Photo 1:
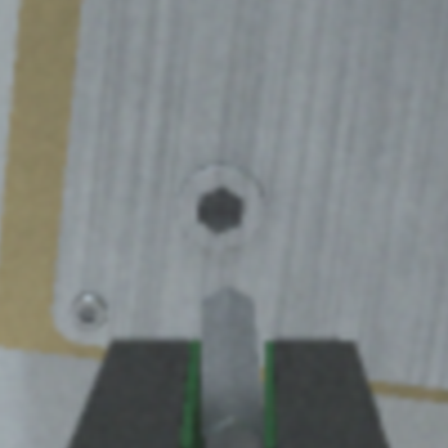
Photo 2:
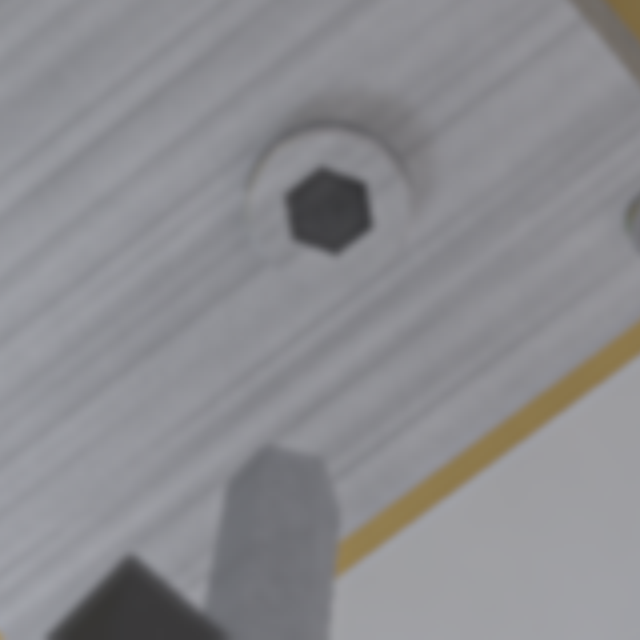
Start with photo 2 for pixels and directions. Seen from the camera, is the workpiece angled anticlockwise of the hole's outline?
Yes
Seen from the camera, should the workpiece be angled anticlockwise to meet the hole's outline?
No
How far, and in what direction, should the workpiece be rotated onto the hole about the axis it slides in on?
8 degrees clockwise
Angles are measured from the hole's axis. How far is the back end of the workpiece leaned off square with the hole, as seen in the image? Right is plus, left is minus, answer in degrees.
-3°
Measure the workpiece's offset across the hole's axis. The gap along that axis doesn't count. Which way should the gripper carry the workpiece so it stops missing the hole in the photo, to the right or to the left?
It should carry it to the right.
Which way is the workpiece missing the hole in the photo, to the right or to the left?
It's missing it to the left.
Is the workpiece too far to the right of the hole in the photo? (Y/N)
N
